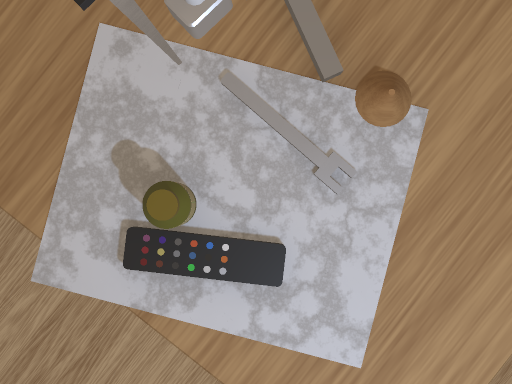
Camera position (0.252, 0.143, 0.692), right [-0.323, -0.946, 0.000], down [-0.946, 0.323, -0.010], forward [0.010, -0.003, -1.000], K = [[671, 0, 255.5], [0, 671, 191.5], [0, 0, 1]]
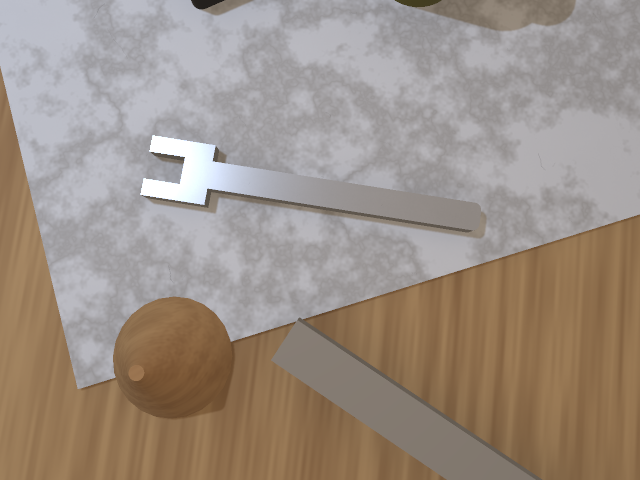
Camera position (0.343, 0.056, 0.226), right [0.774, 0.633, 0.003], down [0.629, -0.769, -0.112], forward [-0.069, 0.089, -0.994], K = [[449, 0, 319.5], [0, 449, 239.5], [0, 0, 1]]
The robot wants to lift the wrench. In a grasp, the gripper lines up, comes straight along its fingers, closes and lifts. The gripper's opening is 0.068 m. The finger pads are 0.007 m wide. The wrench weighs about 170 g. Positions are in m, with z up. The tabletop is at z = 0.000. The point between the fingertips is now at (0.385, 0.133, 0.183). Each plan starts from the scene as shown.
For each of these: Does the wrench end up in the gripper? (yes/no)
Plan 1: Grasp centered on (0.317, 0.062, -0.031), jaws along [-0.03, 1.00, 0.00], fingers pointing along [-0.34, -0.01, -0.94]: no
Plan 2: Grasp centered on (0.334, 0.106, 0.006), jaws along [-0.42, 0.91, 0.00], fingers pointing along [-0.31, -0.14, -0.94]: yes
